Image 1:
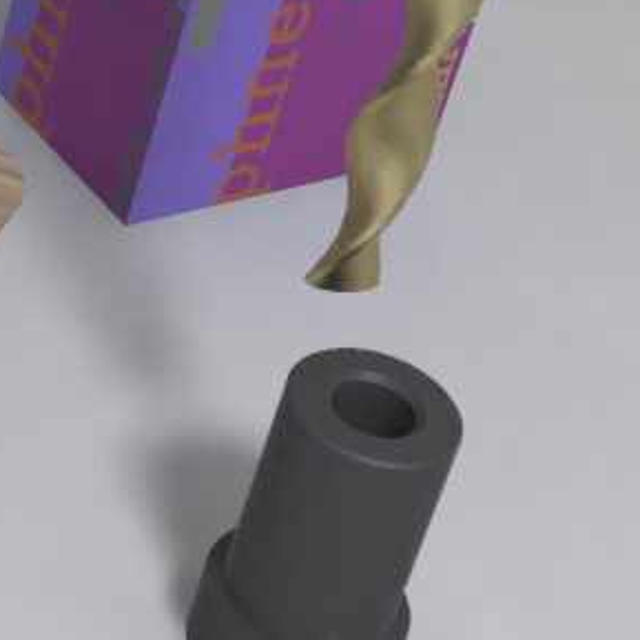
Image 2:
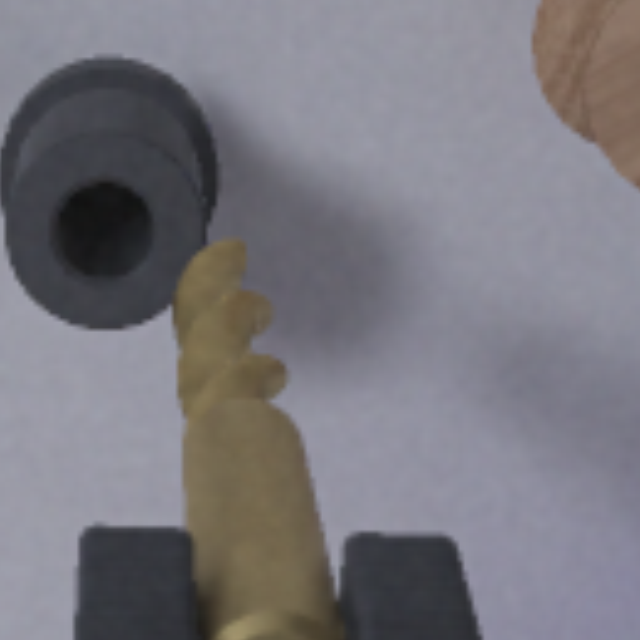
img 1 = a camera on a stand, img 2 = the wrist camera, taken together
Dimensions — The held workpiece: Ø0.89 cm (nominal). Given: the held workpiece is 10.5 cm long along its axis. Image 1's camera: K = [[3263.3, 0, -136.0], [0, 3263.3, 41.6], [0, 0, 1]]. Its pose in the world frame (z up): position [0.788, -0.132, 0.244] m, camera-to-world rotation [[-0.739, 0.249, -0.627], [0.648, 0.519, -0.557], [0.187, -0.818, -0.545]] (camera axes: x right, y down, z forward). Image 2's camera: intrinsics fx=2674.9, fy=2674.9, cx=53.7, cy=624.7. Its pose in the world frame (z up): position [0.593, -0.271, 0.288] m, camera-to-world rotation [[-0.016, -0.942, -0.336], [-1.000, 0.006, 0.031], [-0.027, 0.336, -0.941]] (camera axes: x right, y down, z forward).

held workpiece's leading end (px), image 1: (341, 280)
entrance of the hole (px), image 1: (375, 404)
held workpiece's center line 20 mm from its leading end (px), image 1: (393, 129)
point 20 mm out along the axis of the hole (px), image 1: (428, 255)
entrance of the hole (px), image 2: (105, 232)
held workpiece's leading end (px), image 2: (218, 280)
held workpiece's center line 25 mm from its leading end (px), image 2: (227, 345)
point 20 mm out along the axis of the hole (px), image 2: (103, 277)
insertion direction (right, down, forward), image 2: [0.03, -0.34, 0.94]
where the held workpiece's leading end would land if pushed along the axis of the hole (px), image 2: (215, 262)
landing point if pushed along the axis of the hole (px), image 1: (321, 339)
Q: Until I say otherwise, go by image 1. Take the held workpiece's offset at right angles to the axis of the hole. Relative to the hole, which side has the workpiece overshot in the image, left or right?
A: Left
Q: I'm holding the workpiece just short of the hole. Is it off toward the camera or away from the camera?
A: It's off away from the camera.
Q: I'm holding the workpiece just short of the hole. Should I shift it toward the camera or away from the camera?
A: I should shift it toward the camera.
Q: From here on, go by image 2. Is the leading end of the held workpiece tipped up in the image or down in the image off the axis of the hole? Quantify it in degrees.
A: 0°
